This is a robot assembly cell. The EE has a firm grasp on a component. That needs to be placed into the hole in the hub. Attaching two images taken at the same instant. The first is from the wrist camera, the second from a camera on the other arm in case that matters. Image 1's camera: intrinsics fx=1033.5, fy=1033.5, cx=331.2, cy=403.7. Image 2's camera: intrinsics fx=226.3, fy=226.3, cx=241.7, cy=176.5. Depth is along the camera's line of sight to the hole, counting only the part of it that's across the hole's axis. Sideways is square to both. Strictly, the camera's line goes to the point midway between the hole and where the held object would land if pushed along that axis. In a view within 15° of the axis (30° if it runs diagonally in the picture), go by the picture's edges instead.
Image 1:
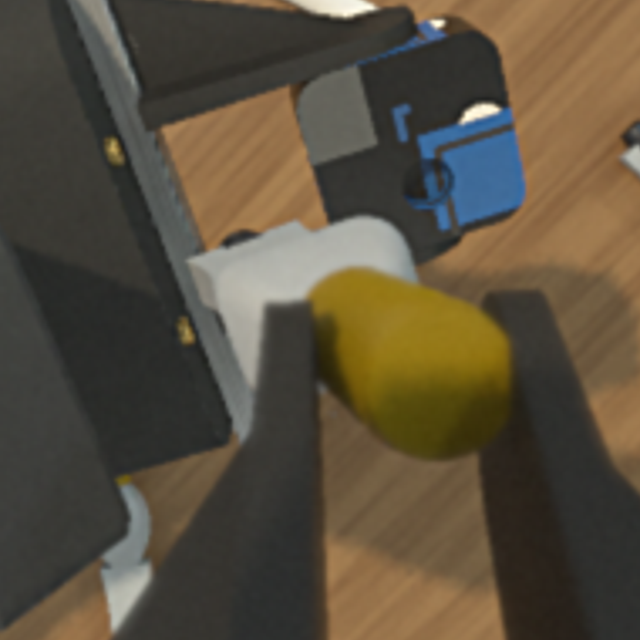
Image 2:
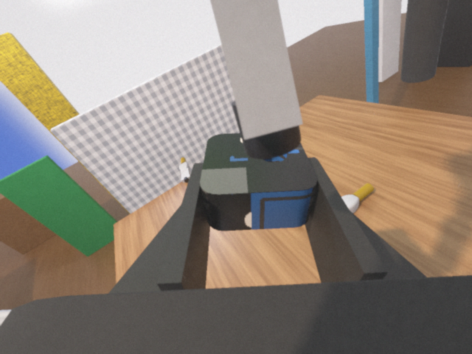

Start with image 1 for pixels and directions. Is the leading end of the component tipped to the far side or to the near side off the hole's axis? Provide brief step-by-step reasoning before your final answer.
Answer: Leading end at (244, 258)
50 mm back along its center line: (311, 301)
If it were straight, that would be at (265, 420)
The difference has a component of 85.3 px to the near side
At about 8.07 px/mm, that's 85.3 / 8.07 = 10.6 mm
Its rear end leans asin(10.6 / 50) = 12° that way, so its leading end points to the far side
Answer: far side
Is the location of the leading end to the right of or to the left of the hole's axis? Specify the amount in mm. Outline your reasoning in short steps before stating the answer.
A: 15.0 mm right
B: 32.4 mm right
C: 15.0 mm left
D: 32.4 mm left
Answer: Leading end at (244, 258), hole at (428, 184)
Gap along the axis ≈ 22.9 mm
Pushed straight in, it lands at (238, 210)
Its miss has a component of 186.2 px left
Scale that way ≈ 5.74 px/mm
Offset = 186.2 / 5.74 = 32.4 mm
Answer: D
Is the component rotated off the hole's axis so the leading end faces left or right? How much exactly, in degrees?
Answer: 11 degrees left
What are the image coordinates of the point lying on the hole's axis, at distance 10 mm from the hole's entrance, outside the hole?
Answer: (440, 202)
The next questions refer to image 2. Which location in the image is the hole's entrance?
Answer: (272, 154)
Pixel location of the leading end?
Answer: (272, 146)
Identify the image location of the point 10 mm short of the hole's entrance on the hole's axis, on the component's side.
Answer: (274, 127)
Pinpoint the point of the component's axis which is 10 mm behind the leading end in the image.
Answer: (258, 82)
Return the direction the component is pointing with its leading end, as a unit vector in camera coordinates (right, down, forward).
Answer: [0.27, 0.85, 0.45]
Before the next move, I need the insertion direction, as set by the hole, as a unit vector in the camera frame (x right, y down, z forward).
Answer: [0.04, 0.78, 0.62]
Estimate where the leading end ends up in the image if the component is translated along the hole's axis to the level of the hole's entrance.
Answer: (268, 234)
